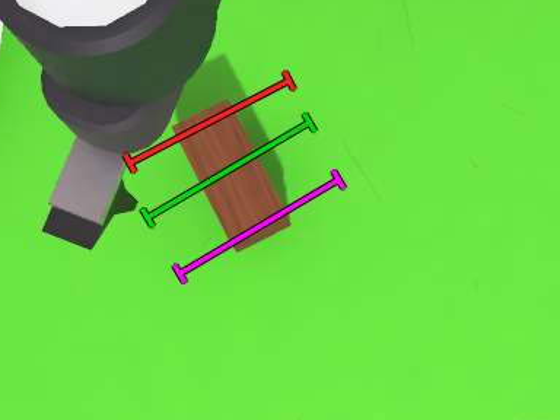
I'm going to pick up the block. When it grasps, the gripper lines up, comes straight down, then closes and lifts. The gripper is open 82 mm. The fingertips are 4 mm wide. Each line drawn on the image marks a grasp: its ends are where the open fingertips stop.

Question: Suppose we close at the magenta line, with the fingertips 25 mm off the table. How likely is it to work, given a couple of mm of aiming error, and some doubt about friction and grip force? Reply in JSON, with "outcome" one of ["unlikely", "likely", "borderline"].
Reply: {"outcome": "likely"}
